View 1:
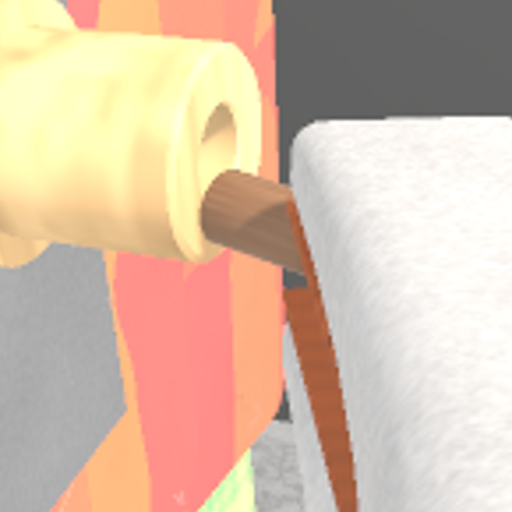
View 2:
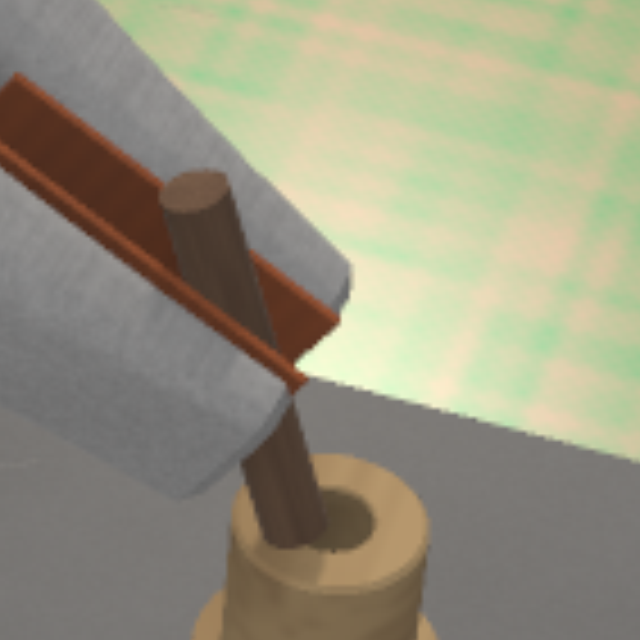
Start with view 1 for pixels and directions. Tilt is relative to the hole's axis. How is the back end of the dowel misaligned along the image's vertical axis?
Tilted down

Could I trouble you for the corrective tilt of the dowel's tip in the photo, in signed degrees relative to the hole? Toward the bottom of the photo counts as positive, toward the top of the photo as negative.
+8.7°

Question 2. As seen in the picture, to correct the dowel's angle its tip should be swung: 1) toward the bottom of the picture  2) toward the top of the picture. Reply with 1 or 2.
1

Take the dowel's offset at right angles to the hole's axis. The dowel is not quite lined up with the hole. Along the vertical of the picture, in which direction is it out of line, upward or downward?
Downward

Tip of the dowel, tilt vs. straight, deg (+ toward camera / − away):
-15.8°

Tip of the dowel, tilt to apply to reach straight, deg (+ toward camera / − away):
15.8°

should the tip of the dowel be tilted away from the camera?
no
